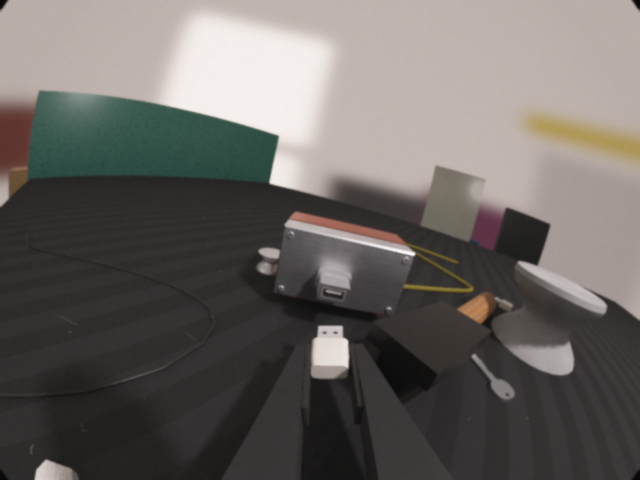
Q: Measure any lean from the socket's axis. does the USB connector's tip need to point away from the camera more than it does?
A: yes

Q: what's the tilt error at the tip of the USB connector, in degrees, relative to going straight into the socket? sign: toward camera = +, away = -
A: +2°

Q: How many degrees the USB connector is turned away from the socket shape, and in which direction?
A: 12° counterclockwise

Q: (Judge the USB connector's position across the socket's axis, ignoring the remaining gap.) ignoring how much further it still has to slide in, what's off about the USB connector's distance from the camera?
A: it's too far

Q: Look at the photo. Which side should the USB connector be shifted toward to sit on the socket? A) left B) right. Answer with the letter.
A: B
